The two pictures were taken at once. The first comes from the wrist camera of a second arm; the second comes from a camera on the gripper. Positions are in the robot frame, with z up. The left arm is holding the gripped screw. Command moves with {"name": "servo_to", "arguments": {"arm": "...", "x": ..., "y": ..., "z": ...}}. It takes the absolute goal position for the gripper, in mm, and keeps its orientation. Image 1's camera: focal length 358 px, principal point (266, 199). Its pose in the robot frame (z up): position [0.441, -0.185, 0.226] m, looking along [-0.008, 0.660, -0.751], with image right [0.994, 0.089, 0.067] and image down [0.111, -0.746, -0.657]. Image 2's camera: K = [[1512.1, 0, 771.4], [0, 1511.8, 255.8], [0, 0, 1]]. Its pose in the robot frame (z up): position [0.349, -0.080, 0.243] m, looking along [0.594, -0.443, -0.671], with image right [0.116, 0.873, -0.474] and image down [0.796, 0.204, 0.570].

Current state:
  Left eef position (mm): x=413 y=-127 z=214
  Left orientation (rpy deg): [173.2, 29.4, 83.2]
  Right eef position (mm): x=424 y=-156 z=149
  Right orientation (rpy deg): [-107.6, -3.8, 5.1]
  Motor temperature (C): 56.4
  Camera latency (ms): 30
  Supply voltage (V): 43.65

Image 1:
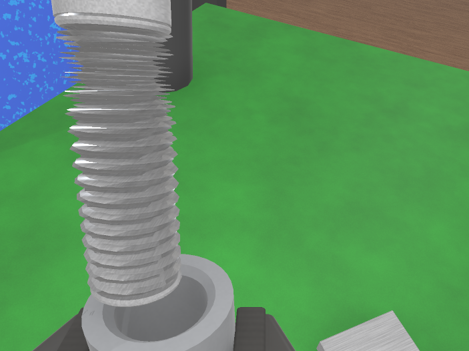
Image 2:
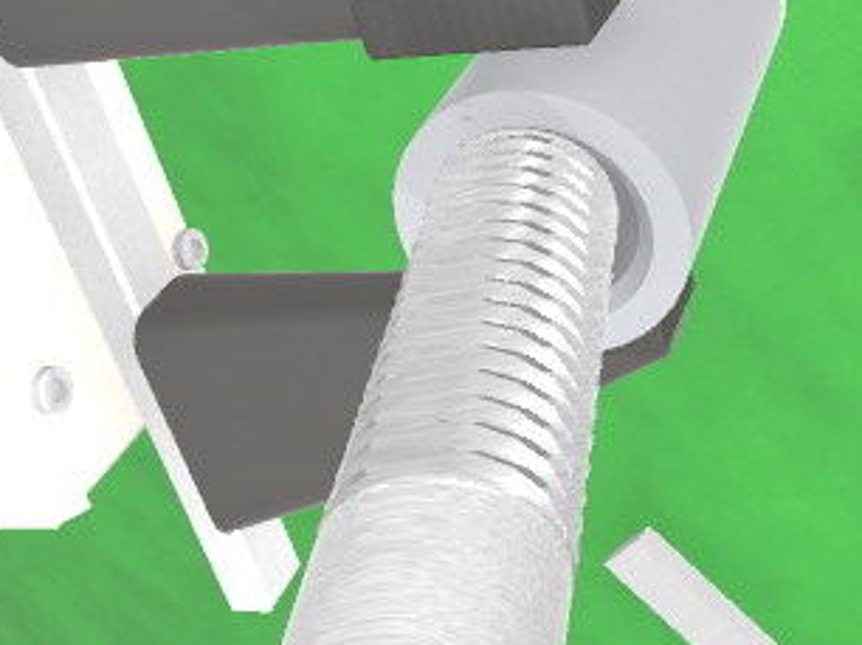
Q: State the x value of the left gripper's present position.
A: 413 mm
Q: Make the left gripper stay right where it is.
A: {"name": "servo_to", "arguments": {"arm": "left", "x": 413, "y": -127, "z": 214}}
